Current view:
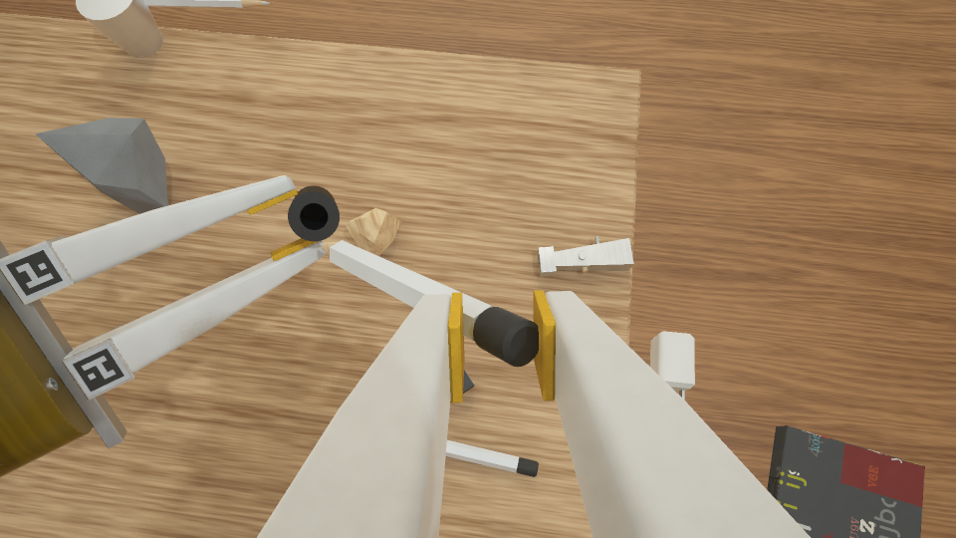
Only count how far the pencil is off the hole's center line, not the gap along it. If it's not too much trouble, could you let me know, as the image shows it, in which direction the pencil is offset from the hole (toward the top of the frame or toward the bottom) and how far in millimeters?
Toward the bottom of the frame, 10.4 mm

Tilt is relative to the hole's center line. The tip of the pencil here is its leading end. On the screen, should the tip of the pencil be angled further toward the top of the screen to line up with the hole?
No

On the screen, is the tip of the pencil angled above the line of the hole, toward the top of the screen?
Yes

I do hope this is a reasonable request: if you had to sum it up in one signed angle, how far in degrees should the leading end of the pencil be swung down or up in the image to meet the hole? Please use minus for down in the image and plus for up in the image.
-2°

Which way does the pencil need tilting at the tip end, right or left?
Right

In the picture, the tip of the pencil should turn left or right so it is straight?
right

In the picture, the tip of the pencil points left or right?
left

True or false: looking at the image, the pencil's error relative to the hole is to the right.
True

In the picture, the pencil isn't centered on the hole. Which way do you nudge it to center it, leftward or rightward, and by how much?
Leftward, 2.0 mm

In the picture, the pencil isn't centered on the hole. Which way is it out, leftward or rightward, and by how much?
Rightward, 2.0 mm
